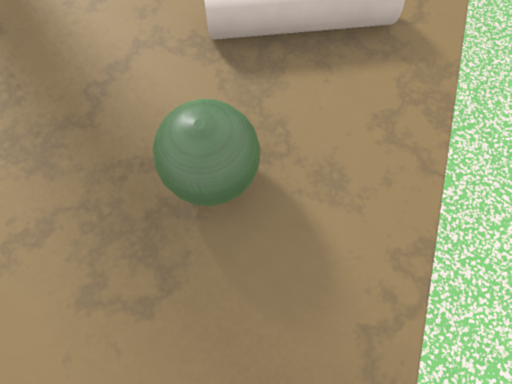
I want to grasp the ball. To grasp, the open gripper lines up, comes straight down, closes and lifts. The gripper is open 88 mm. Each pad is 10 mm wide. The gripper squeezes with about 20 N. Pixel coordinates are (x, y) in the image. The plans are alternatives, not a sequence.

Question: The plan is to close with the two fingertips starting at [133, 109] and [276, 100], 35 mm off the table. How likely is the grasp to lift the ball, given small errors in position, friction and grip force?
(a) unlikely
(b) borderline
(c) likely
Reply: a

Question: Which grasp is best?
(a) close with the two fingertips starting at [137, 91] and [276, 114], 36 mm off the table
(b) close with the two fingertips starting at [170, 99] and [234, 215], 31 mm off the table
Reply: (b)

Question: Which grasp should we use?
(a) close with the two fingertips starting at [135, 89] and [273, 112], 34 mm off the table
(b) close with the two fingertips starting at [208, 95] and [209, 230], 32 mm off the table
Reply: (b)
